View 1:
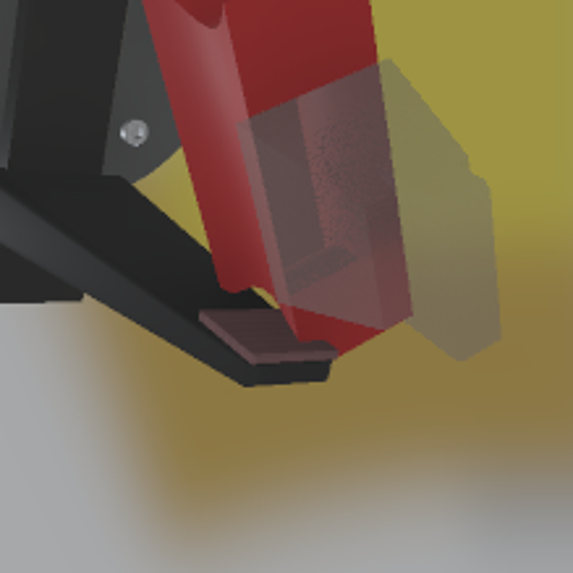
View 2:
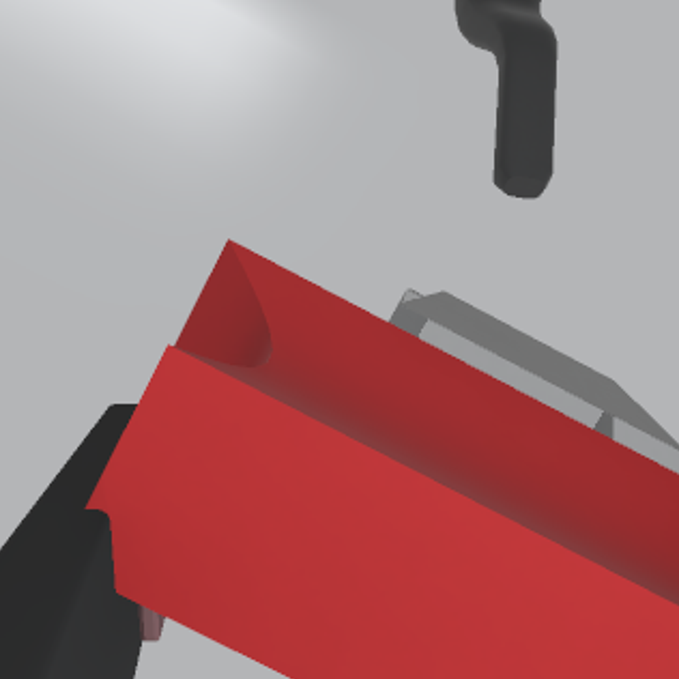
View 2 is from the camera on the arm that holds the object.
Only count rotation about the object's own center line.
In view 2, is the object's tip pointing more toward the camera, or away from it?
away
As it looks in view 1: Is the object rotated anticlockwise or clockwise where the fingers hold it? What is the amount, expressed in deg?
28° anticlockwise
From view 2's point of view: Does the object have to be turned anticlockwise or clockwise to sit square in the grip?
anticlockwise
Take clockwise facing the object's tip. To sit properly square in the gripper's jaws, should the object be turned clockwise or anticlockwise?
clockwise
